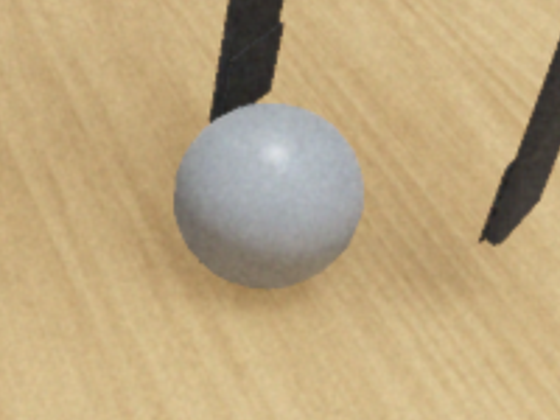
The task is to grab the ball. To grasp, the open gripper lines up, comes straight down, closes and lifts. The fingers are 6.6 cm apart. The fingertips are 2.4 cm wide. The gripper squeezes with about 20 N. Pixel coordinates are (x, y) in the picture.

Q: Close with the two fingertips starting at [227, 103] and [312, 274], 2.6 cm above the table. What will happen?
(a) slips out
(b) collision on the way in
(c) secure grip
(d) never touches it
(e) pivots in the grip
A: c
